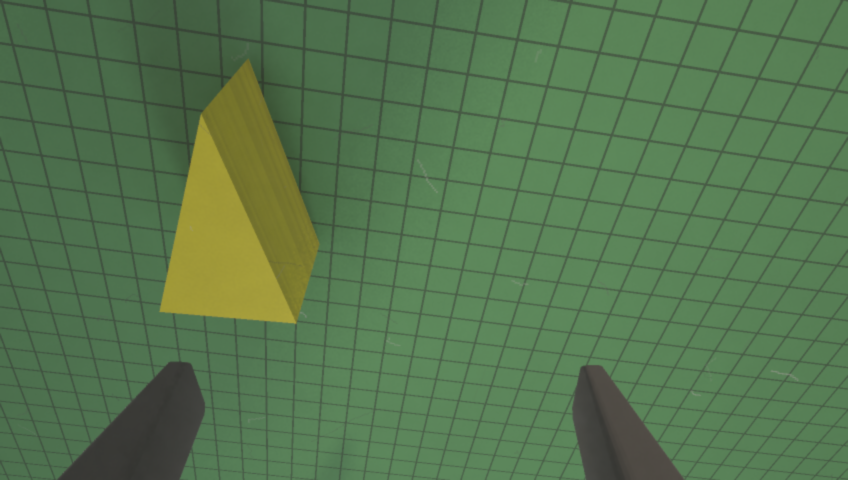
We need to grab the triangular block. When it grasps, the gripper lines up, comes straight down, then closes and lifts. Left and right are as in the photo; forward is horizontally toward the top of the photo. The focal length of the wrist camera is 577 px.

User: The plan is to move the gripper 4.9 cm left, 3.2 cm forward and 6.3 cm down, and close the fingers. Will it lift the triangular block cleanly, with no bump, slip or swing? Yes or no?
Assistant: Yes

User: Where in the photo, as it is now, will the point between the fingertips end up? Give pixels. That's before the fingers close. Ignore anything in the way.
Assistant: (209, 105)

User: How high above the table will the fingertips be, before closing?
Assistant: 2.3 cm

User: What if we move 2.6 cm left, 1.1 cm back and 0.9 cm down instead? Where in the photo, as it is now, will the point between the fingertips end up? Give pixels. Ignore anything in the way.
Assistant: (273, 383)

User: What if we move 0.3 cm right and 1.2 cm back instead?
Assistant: (403, 425)
